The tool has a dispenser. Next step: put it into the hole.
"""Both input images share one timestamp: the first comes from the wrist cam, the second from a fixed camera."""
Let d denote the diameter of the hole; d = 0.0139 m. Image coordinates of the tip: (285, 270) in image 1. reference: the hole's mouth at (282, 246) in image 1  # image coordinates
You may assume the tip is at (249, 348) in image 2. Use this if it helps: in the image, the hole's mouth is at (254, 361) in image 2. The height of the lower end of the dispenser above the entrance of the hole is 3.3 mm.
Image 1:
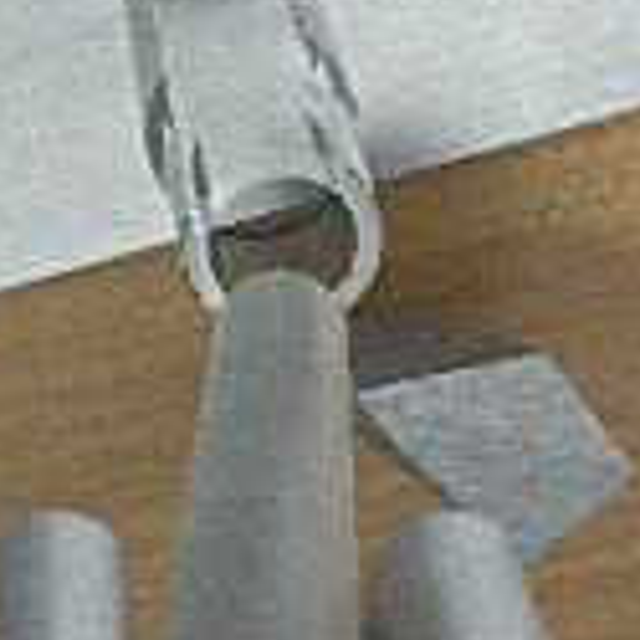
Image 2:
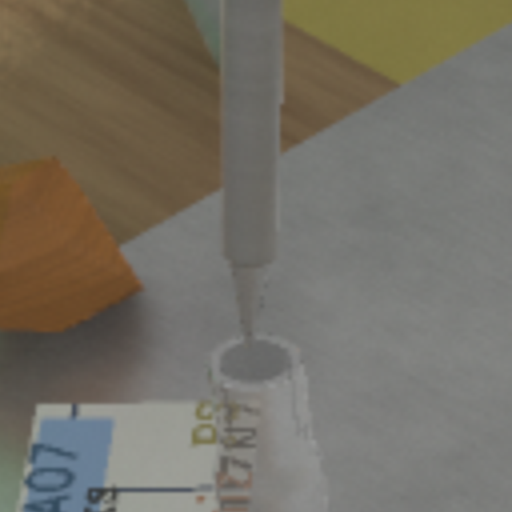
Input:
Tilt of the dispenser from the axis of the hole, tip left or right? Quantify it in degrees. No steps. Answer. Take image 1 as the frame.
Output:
5° right
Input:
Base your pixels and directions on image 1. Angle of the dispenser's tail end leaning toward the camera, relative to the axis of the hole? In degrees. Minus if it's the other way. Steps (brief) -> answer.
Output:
If it were straight, the dispenser would be seen about 27° from end-on
It's seen about 15° from end-on
Its tail end leans 27 - 15 = 12° toward the camera, so its tip points away from the camera
Answer: 12
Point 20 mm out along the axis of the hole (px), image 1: (310, 351)
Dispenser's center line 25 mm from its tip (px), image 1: (279, 353)
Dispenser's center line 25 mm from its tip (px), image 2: (250, 229)
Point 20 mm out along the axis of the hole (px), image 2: (244, 277)
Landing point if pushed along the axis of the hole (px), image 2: (250, 362)
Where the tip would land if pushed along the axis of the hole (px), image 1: (281, 254)
